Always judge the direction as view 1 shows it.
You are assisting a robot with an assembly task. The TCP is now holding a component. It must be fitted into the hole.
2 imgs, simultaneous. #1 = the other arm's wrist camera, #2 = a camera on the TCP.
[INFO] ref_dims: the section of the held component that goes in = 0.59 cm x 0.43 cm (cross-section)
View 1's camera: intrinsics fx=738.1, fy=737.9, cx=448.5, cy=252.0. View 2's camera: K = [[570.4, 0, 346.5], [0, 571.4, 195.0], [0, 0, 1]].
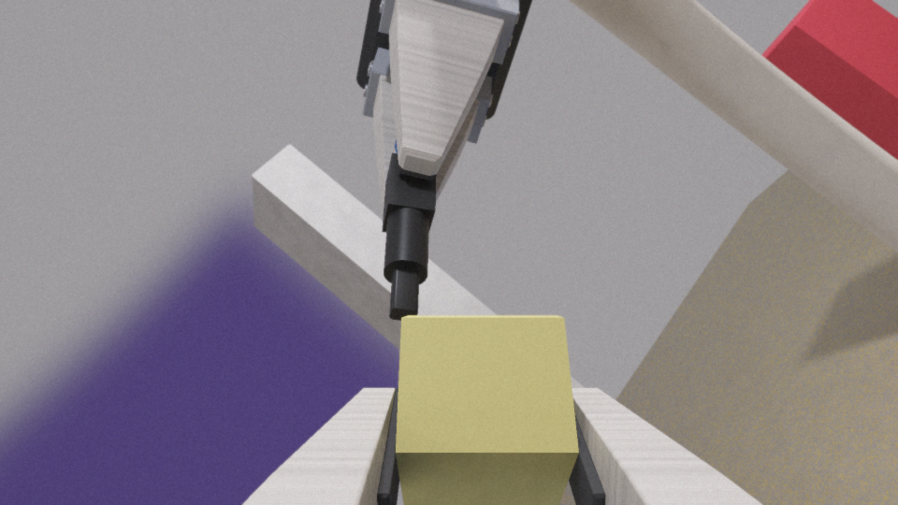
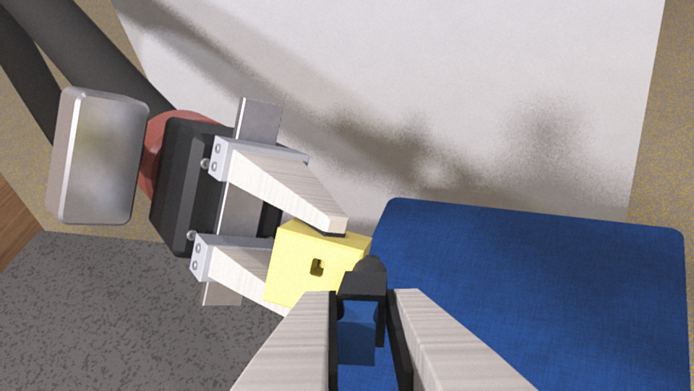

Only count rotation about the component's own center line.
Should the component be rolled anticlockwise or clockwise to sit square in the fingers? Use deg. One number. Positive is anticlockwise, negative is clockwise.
-2
